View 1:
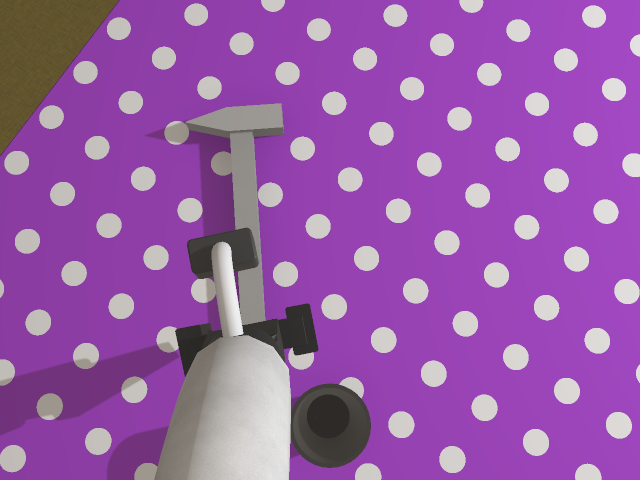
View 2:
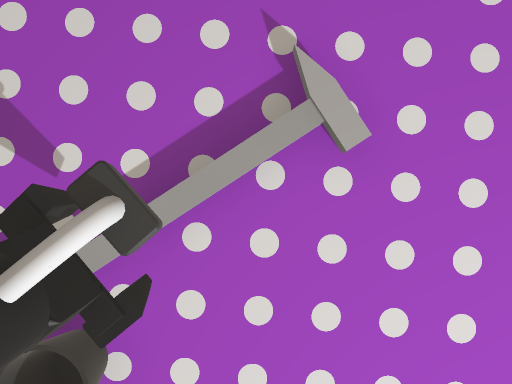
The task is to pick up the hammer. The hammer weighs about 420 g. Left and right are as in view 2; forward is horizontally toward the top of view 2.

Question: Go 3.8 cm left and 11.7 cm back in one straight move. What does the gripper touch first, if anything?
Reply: The cup
